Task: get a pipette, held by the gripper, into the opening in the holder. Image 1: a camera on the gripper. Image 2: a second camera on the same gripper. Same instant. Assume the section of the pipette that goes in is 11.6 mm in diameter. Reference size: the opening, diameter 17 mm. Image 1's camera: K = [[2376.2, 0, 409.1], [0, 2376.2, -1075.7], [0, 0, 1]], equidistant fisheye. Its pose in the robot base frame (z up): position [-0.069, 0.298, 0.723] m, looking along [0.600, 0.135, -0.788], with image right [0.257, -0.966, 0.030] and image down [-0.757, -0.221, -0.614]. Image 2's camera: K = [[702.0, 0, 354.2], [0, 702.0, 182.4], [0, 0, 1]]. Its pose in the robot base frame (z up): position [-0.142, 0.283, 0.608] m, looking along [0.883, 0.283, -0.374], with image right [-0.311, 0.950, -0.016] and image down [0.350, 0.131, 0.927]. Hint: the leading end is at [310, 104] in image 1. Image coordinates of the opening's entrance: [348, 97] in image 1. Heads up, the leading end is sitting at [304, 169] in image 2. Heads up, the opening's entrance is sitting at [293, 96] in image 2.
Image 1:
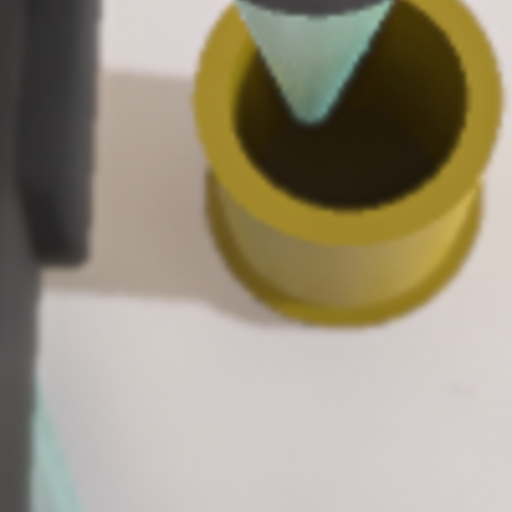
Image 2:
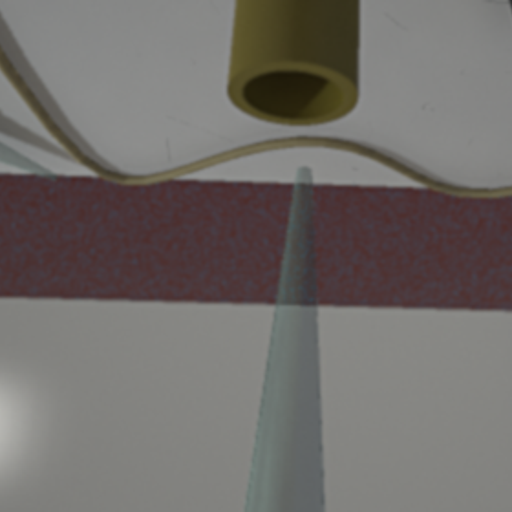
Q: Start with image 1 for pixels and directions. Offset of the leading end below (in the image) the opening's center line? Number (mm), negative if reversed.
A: 3
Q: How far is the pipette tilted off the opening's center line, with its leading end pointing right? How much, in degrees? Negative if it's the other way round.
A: -1
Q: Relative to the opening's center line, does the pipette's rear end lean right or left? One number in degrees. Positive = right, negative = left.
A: 1
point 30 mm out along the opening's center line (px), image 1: [351, 15]
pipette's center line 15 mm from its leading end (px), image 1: [310, 58]
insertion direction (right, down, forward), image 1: [-0.03, 0.61, 0.79]
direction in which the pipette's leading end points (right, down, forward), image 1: [-0.04, 0.63, 0.77]
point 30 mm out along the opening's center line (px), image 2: [283, 271]
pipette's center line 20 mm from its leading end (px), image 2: [297, 296]
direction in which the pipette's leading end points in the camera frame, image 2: [0.03, -0.94, 0.35]
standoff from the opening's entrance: 14 mm
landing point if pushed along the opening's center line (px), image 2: [308, 88]
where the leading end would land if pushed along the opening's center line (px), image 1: [311, 137]
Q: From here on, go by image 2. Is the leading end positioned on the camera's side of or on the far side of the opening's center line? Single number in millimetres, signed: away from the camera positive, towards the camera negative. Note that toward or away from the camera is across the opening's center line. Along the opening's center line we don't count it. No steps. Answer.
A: -3
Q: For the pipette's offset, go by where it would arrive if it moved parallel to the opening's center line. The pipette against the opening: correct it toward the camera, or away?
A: away
